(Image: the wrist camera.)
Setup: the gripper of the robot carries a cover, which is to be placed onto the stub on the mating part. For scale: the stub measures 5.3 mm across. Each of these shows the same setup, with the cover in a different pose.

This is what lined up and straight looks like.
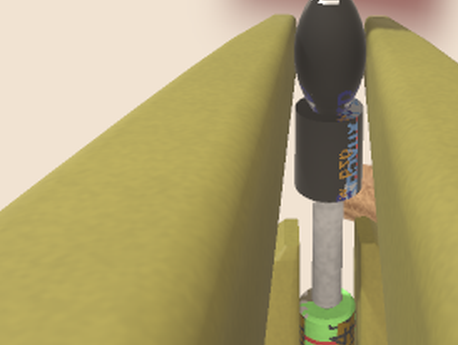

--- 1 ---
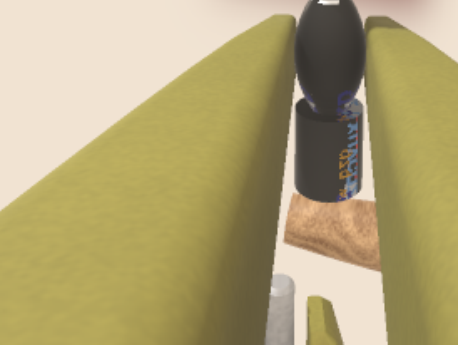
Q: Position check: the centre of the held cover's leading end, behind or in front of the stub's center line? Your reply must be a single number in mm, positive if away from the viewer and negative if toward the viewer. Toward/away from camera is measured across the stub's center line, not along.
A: 4.6

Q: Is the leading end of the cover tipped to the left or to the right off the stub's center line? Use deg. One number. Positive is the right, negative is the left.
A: 1

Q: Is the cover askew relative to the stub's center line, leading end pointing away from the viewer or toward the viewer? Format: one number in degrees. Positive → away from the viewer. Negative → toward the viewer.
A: -2

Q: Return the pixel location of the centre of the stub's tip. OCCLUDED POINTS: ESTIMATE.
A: (279, 281)

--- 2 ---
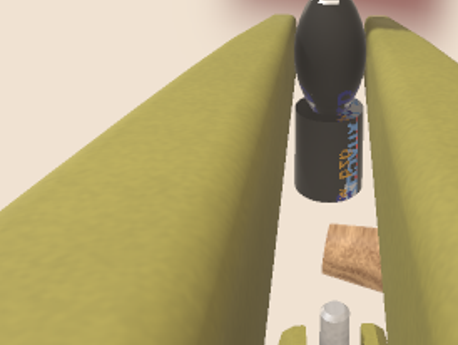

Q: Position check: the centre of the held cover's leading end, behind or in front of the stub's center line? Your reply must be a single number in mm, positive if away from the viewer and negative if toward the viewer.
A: 0.4

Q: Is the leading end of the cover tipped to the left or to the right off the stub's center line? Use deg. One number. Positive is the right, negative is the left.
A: 0

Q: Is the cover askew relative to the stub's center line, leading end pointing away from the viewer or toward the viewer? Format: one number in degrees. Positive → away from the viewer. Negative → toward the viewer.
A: 0

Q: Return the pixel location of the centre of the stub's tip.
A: (334, 308)

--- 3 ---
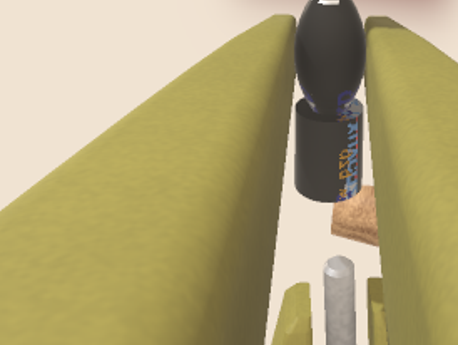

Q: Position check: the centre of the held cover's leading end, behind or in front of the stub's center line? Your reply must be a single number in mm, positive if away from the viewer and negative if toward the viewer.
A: 4.5

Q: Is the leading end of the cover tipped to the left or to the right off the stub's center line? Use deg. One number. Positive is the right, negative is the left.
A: -2

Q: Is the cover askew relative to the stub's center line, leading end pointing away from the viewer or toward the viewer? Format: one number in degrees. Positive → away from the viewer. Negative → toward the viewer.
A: -2

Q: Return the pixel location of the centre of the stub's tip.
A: (338, 262)

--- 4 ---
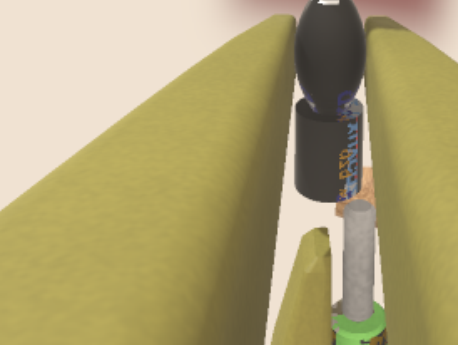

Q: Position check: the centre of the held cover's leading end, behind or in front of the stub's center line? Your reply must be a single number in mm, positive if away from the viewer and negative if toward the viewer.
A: 5.0

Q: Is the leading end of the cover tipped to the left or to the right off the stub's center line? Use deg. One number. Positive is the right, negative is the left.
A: 0

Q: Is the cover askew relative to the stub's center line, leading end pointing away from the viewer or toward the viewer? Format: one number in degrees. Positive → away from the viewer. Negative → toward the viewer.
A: 0

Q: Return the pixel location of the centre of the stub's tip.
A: (359, 205)

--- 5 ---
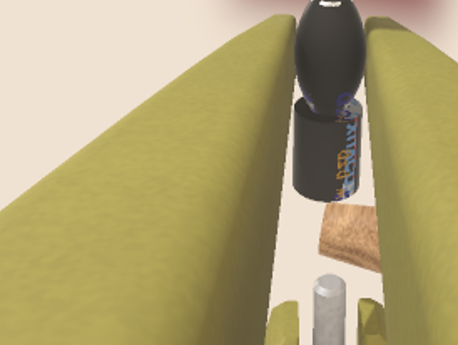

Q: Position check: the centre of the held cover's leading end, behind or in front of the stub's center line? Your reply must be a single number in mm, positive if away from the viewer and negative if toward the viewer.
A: 10.1

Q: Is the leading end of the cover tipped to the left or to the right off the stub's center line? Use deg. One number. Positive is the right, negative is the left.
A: -1

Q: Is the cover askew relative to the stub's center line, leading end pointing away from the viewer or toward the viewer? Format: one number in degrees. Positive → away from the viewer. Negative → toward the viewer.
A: 1

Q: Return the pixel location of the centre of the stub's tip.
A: (329, 281)

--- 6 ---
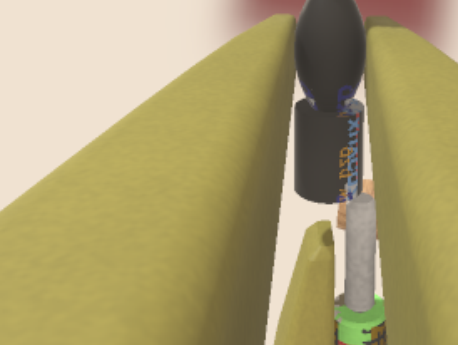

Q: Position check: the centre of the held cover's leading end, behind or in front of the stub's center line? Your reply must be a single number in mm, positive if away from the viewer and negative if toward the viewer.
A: -2.5

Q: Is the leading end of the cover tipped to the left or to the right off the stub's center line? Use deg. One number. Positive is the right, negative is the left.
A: 0

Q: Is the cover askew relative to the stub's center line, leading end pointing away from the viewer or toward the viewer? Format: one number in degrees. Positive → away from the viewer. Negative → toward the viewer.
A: -3

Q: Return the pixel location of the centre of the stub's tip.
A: (361, 198)

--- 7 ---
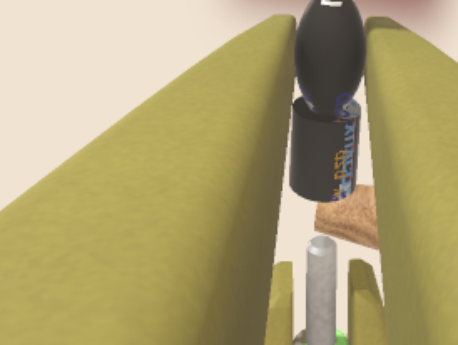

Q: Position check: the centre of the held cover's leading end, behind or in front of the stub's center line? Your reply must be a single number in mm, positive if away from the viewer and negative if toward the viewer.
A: 1.5

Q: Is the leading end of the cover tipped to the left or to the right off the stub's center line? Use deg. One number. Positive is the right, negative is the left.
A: -2

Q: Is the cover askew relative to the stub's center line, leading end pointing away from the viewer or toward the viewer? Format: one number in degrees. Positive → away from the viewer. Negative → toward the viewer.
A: 0

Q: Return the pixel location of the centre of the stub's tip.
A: (321, 242)
